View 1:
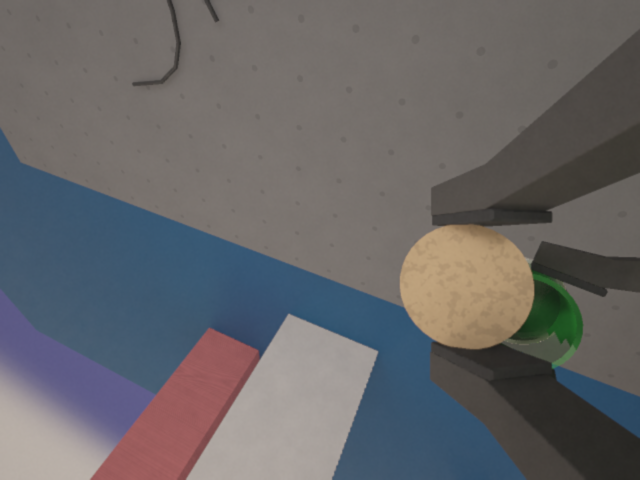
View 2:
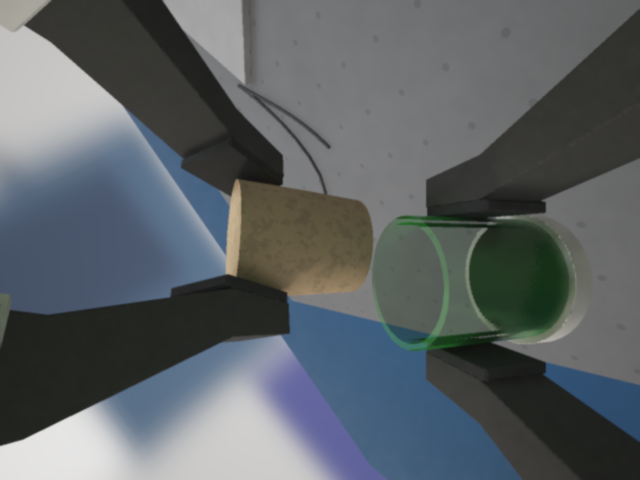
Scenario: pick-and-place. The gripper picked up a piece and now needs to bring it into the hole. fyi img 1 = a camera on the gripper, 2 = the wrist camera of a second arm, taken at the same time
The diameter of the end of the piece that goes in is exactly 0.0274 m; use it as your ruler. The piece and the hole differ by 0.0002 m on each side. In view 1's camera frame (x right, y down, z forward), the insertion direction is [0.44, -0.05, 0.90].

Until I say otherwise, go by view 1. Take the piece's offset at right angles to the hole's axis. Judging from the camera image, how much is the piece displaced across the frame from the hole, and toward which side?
14.6 mm toward the left
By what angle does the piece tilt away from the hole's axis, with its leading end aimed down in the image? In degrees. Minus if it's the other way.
+3
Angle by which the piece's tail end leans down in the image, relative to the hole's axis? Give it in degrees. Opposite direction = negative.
-3
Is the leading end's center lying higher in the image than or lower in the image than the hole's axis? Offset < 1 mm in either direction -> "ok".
higher
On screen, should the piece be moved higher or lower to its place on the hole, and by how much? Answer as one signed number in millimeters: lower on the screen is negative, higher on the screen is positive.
-14.1 mm
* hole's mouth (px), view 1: (522, 322)
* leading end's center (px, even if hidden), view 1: (471, 275)
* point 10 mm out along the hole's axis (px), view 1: (524, 331)
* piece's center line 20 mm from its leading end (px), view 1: (466, 281)
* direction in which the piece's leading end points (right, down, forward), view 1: [0.44, 0.01, 0.90]
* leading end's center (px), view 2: (351, 245)
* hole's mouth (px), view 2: (403, 282)
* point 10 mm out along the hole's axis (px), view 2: (365, 283)
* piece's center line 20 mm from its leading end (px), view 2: (280, 241)
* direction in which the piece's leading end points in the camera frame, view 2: [0.94, 0.06, 0.33]
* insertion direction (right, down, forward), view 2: [0.94, 0.01, 0.35]
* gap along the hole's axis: 0.0045 m
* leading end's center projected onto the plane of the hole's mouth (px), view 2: (366, 245)
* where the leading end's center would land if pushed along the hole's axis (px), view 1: (472, 273)
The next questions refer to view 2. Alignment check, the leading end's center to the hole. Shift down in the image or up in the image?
down
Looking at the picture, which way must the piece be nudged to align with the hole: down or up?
Down
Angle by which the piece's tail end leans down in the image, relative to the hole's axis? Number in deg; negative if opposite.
-3
